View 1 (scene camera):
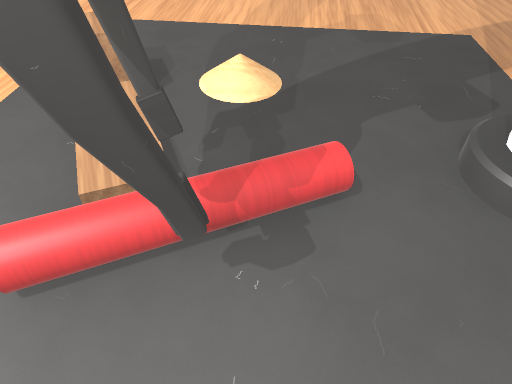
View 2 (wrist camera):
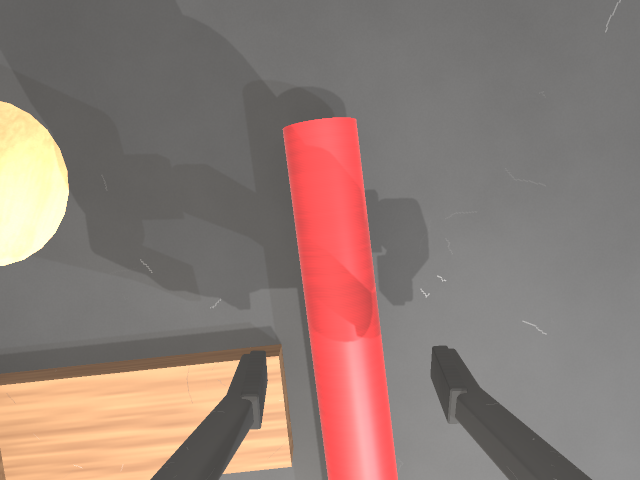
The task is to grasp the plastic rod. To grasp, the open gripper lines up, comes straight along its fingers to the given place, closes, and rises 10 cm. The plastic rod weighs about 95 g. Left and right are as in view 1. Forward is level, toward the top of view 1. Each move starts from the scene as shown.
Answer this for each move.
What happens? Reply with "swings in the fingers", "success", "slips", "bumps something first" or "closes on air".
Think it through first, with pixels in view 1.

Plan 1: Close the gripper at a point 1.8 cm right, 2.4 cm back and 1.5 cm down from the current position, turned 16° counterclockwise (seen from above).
Open fingertips: (188, 198) and (256, 289)
Their height above the table: 2.1 cm
Way in: a finger hits the plastic rod at (168, 191).
Answer: bumps something first

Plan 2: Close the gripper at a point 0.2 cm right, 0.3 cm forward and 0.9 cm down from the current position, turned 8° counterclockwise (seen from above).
Open fingertips: (170, 150) and (208, 227)
Their height above the table: 2.7 cm
Way in: clear.
The fingers overlap it by 0.3 cm from their tips.
They meet a corner or a slope.
That's too steep for friction to hold.
Answer: slips

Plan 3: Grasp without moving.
Open fingertips: (171, 137) and (191, 220)
Their height above the table: 3.6 cm
Way in: clear.
Between the pads: nothing. They close 0.7 cm short of it.
Answer: closes on air

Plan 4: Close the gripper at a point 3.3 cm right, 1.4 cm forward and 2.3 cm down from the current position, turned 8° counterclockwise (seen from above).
Open fingertips: (231, 158) and (279, 228)
Their height above the table: 1.4 cm
Way in: clear.
The fingers overlap it by 1.6 cm from their tips.
Width at the pads: 2.8 cm
Once gripped, the pads press on it head-on.
Weight: about 95 g
Center of mass: (192, 206)
The pads can hold that.
Answer: success
